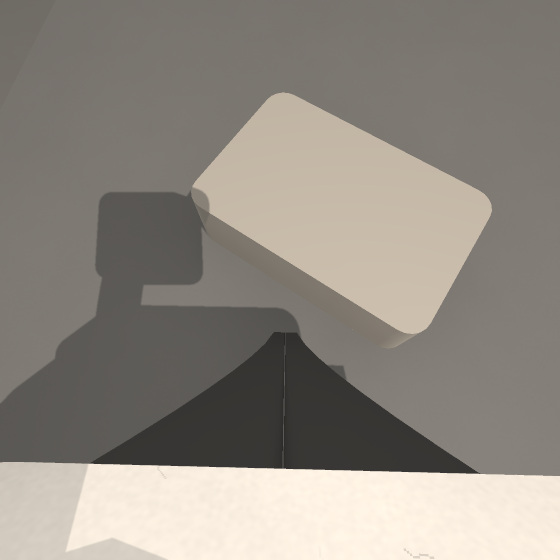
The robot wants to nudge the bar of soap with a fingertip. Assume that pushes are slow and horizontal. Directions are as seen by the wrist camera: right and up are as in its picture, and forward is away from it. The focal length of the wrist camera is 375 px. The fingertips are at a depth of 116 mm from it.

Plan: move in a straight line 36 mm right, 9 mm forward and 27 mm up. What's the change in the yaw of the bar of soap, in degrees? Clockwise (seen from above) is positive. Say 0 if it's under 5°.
-26
